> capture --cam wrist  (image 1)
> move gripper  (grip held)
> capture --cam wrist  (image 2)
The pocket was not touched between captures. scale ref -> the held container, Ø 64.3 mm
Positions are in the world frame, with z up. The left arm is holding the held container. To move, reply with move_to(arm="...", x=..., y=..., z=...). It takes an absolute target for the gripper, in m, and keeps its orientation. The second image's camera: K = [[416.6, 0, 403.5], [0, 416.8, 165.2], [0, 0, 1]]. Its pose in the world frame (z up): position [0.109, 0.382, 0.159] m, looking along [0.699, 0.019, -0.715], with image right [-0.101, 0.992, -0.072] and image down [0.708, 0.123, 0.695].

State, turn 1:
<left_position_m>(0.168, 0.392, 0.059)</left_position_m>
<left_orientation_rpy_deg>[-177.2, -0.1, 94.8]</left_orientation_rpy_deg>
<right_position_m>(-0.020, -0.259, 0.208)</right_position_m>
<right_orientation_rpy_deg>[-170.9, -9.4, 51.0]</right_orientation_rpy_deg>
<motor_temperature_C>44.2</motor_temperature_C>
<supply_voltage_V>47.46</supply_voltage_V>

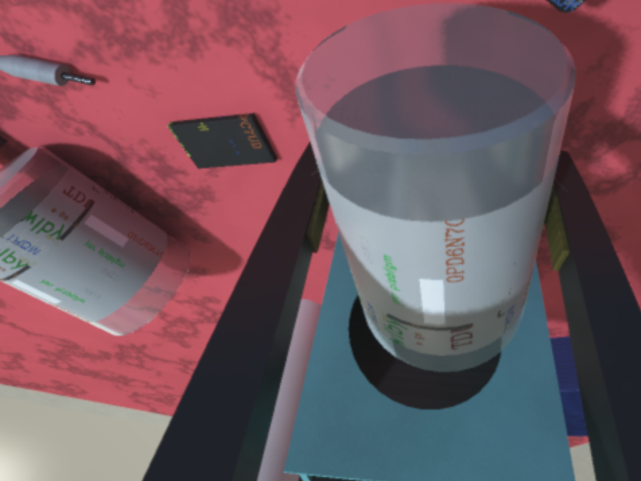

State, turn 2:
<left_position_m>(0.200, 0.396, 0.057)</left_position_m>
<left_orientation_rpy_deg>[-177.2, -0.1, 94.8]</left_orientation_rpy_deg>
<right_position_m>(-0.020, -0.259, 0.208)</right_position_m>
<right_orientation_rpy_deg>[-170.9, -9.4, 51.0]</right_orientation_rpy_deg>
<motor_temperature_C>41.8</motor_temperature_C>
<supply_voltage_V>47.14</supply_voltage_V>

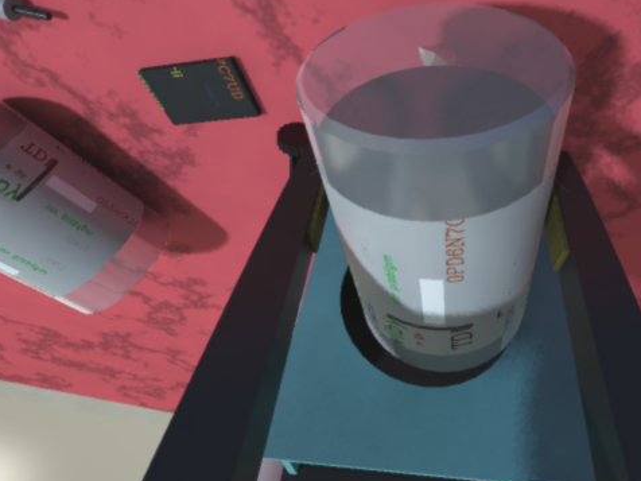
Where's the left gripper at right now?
(0.200, 0.396, 0.057)

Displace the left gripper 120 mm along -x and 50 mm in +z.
move_to(arm="left", x=0.080, y=0.396, z=0.107)
